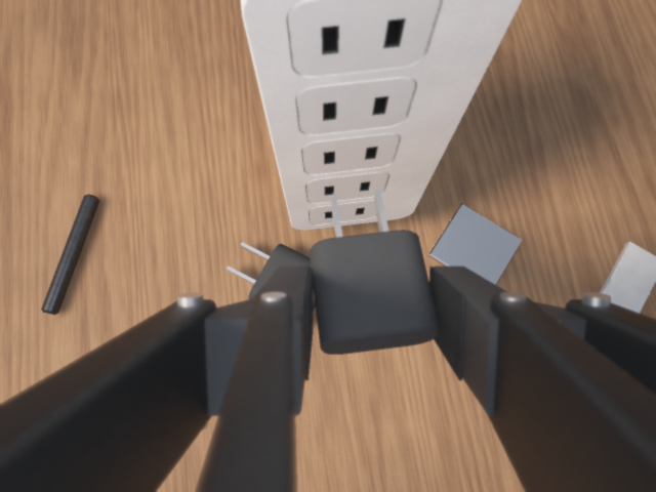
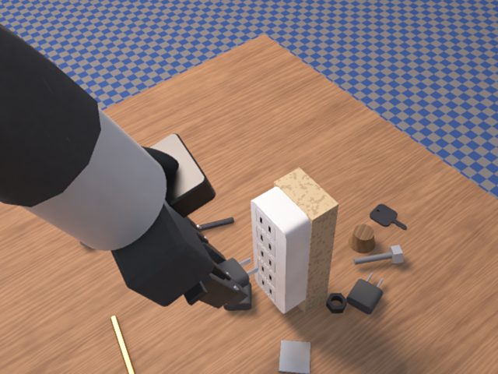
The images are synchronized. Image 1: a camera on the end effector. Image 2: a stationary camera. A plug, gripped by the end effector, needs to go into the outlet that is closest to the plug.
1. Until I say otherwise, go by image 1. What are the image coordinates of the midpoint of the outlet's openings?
[350, 155]

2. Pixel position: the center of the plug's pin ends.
[355, 196]

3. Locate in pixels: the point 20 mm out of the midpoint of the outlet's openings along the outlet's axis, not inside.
[359, 218]

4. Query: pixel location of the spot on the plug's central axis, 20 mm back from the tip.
[365, 259]

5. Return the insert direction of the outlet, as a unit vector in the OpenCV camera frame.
[-0.12, -0.96, 0.26]

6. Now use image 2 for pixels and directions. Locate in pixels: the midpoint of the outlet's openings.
[266, 258]

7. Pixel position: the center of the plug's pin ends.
[254, 264]

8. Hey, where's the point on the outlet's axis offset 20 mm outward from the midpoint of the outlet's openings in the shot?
[249, 268]

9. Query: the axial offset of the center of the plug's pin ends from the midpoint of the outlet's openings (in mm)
13.8 mm

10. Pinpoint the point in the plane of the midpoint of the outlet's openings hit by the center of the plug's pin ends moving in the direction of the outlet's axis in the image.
[265, 257]

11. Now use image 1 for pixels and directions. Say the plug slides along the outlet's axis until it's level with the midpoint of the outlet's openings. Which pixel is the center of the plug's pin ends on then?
[348, 153]

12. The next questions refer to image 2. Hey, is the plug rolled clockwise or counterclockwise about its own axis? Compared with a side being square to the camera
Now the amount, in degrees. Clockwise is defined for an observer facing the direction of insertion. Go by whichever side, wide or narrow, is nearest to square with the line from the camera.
Hard to tell from this view: somewhere between 23 deg counterclockwise and 55 deg counterclockwise. I'd look again from closer, or from another side.

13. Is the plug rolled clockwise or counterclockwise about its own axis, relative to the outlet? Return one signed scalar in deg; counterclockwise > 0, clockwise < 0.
0

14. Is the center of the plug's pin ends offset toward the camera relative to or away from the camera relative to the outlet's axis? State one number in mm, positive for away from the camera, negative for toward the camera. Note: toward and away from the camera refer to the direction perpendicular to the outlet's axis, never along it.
-0.9

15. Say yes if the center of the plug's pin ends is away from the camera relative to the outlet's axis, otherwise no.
No

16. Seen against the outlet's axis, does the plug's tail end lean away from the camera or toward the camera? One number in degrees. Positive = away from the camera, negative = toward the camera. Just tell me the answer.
-9

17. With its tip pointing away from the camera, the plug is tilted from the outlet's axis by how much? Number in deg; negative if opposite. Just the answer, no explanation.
+9

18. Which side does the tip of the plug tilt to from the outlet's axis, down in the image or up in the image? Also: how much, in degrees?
Down, 5 deg

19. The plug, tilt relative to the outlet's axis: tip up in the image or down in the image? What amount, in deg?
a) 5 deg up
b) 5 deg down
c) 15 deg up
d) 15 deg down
b
